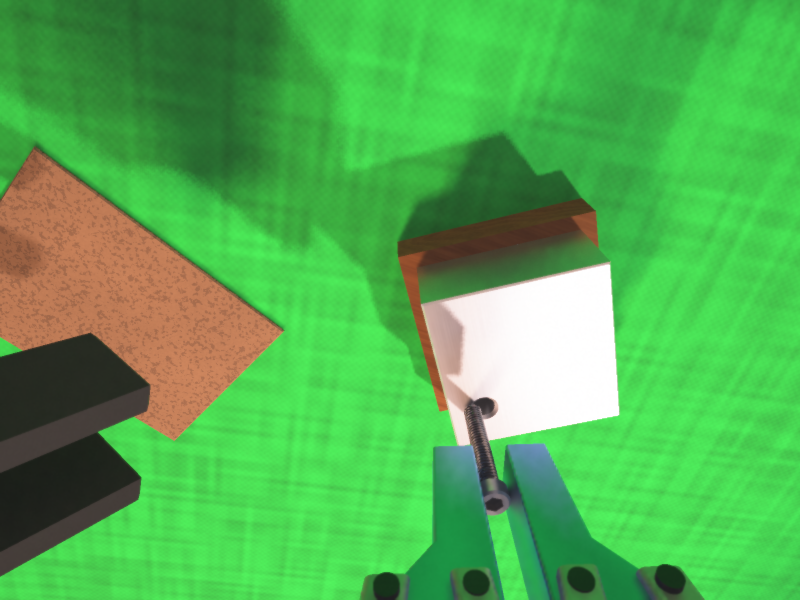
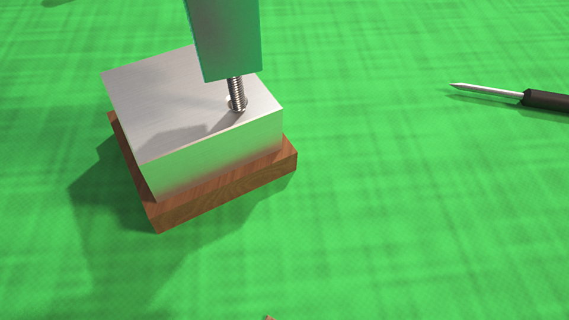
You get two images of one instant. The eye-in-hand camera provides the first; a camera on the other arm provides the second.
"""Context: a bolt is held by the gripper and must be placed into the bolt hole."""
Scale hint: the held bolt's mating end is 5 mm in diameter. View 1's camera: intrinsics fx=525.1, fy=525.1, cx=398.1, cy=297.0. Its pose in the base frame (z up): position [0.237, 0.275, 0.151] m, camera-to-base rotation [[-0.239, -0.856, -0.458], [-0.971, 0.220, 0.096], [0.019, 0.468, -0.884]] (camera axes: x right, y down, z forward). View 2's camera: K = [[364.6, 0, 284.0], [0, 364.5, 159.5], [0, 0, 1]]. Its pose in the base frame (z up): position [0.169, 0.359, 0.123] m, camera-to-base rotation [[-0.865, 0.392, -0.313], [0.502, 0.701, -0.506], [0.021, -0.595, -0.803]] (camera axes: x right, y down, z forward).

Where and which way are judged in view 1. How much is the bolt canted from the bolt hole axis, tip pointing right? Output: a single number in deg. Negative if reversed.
-1
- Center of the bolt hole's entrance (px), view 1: (484,408)
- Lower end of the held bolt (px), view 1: (472,411)
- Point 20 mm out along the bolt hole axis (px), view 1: (497,460)
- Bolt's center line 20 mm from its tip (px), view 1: (484,461)
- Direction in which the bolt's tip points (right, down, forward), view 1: [-0.02, -0.43, 0.90]
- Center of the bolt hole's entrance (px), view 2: (236,101)
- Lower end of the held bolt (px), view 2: (239,107)
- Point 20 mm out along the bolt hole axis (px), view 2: (230,53)
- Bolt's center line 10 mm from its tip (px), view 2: (235,84)
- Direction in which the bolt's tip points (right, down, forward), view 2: [0.02, 0.59, 0.81]
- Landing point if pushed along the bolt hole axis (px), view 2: (239,108)
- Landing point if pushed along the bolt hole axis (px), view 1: (471,409)
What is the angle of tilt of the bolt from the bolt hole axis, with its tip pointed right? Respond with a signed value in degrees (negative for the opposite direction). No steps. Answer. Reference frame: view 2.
+2
